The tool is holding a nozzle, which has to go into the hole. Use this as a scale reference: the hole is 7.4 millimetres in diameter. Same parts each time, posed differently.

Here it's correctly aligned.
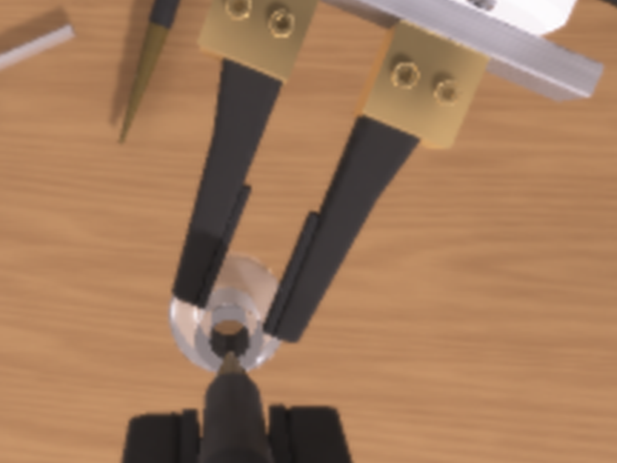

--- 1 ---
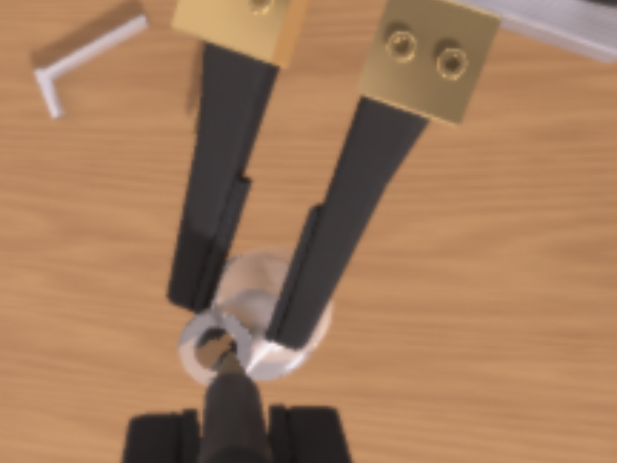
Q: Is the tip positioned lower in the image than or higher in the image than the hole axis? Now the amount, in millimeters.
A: 0 mm

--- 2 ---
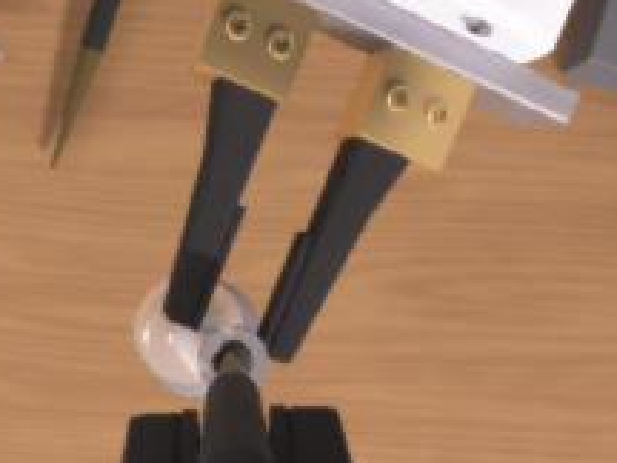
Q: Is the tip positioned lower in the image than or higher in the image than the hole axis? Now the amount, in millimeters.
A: 3 mm higher

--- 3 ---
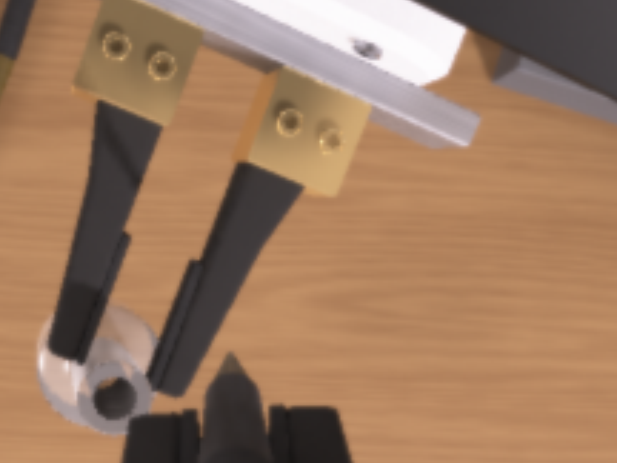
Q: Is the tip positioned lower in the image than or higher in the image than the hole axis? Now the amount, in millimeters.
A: 8 mm higher

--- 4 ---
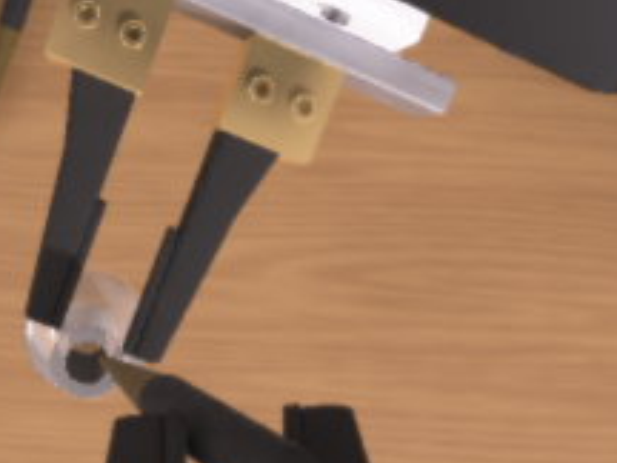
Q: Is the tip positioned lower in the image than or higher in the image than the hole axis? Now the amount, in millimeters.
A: 3 mm higher

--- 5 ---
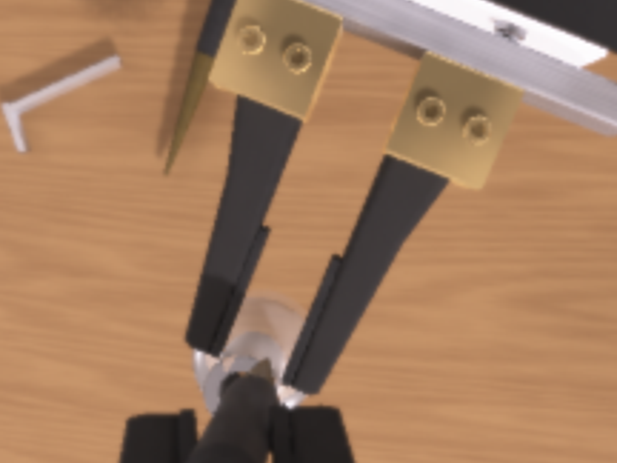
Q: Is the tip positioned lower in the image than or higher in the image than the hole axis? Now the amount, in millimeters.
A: 6 mm higher

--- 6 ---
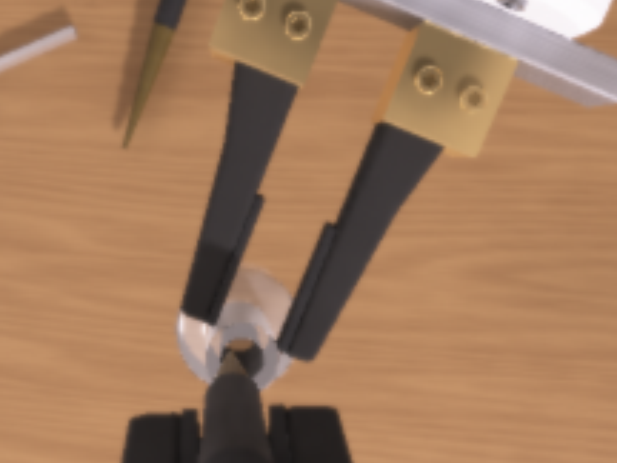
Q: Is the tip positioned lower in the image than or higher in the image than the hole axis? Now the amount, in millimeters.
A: 2 mm higher

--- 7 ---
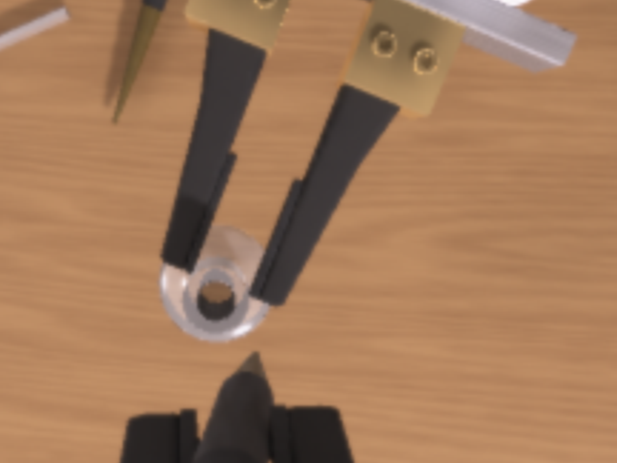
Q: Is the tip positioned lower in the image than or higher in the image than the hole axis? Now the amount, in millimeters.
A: 6 mm lower
